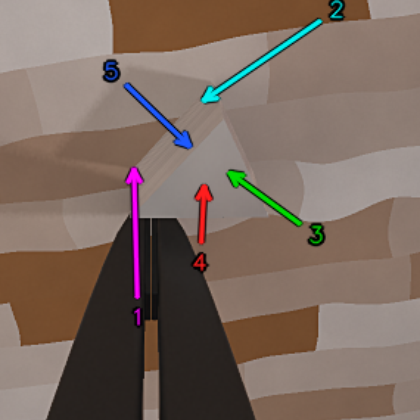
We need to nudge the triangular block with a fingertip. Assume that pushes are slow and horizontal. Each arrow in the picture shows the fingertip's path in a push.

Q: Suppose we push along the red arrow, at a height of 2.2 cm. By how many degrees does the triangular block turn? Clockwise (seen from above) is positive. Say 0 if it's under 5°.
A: 0
